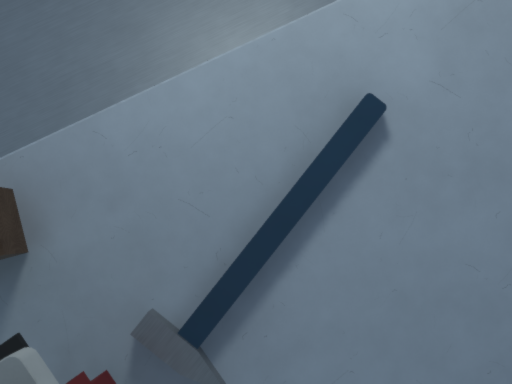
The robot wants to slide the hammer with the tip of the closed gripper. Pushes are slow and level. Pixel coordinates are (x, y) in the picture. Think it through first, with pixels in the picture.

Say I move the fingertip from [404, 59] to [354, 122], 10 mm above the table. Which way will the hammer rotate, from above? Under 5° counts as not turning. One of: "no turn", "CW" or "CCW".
Center of mass: [193, 328]
The line of the push goes through the center of mass.
That leaves almost no lever to turn it.
Answer: no turn
